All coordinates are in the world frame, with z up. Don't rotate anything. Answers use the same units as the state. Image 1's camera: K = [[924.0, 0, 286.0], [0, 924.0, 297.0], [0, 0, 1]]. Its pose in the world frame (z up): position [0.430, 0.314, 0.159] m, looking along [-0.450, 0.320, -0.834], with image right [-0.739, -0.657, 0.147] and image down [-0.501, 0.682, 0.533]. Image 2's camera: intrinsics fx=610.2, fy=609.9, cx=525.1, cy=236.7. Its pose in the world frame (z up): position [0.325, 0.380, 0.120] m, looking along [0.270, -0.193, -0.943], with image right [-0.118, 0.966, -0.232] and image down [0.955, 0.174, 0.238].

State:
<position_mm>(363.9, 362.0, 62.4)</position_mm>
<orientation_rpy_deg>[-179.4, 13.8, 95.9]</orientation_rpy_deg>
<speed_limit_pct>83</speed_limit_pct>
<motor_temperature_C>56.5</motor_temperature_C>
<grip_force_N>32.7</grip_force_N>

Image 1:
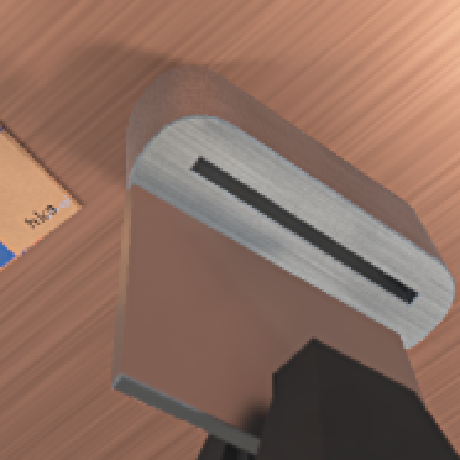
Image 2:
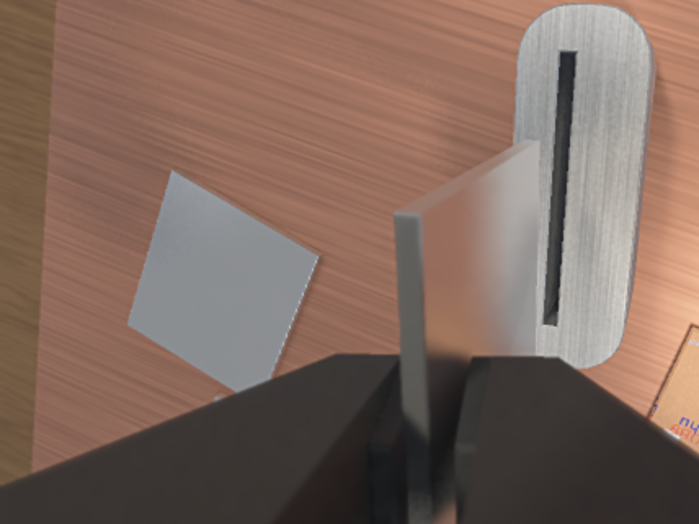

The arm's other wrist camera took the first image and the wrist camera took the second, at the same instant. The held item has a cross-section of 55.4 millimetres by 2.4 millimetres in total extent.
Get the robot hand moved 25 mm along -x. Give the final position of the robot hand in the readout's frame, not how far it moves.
(338.9, 362.0, 62.4)
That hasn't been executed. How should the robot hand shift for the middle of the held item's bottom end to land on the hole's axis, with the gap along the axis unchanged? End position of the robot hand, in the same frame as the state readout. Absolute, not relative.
(350.0, 360.5, 62.4)
